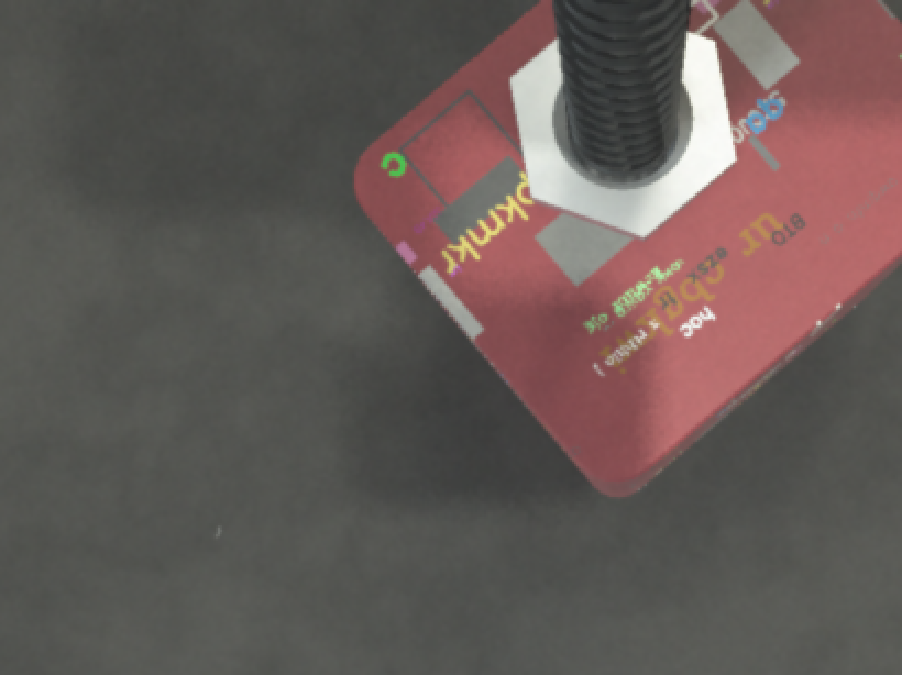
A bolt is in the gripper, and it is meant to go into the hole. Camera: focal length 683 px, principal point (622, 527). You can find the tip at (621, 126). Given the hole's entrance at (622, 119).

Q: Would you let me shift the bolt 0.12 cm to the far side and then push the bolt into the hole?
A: Yes. It's already straight, so go ahead.

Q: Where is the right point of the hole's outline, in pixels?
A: (679, 119)

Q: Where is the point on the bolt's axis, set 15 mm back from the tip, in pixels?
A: (621, 55)

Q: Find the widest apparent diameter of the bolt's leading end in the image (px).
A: 99

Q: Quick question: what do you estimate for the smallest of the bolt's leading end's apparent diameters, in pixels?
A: 98

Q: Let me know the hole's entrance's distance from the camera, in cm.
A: 11.7 cm

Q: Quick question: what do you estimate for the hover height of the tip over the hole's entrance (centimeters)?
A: 0.02

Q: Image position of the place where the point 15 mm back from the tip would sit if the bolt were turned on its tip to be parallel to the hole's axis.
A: (621, 55)

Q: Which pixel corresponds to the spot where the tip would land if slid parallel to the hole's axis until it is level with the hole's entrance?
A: (621, 127)

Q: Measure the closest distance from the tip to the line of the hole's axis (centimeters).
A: 0.12
